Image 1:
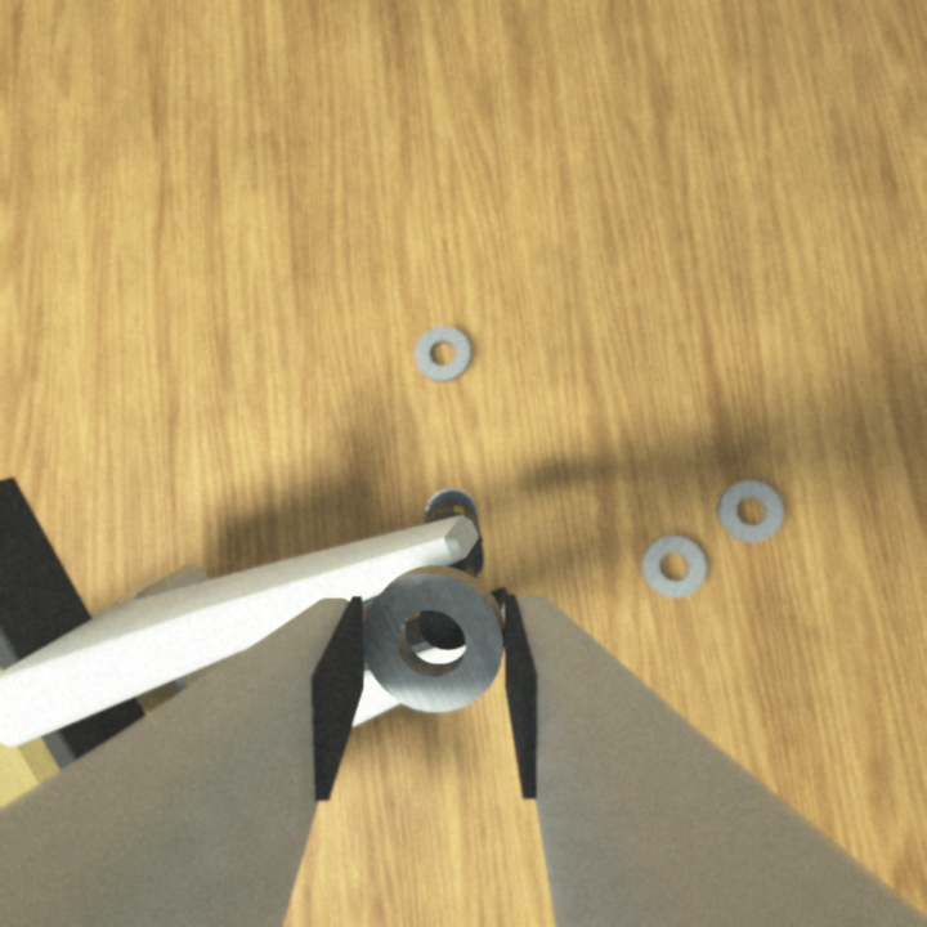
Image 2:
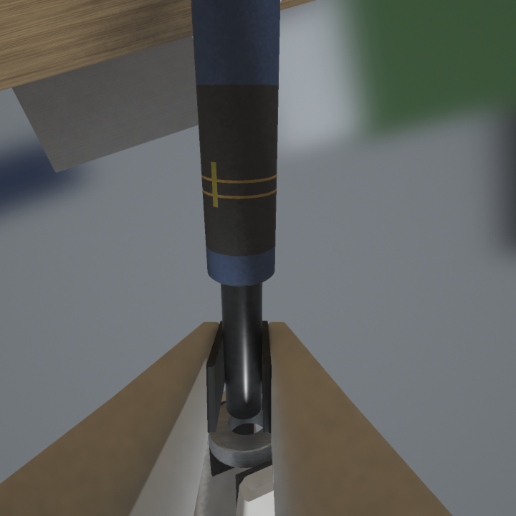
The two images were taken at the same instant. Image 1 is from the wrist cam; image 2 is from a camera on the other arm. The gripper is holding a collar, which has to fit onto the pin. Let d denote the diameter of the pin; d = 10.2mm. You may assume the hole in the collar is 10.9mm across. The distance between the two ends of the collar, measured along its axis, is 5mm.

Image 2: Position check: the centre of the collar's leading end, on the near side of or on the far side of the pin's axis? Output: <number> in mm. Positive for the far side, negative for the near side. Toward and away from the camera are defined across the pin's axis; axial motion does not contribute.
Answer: -1.6
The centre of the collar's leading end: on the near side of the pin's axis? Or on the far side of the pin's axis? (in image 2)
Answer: near side
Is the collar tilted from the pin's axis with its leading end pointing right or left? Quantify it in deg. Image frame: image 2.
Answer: left, 3°
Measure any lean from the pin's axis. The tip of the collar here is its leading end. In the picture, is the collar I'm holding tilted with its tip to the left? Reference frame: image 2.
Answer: Yes
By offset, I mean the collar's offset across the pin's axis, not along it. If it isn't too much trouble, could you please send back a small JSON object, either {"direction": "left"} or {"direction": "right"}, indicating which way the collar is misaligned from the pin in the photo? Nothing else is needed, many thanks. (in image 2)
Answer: {"direction": "right"}
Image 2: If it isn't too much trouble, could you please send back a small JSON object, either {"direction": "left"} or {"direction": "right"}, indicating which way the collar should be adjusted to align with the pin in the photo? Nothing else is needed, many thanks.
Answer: {"direction": "left"}
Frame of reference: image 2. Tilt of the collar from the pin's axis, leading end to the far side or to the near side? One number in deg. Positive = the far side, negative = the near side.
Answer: 8
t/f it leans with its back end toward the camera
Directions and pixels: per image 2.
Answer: true
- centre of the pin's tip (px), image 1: (448, 622)
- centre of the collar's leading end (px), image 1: (437, 631)
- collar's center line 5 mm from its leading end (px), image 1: (431, 643)
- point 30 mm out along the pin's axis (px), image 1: (445, 705)
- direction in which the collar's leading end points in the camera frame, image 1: [0.14, -0.12, 0.98]
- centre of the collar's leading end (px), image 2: (246, 421)
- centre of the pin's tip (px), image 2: (244, 405)
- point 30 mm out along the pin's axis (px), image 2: (245, 476)
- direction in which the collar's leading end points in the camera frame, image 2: [-0.06, -0.96, -0.27]
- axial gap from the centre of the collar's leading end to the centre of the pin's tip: 4.5 mm
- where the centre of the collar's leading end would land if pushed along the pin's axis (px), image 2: (246, 409)
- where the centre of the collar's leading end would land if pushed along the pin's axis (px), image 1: (438, 622)
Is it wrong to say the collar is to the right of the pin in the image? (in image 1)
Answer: Yes
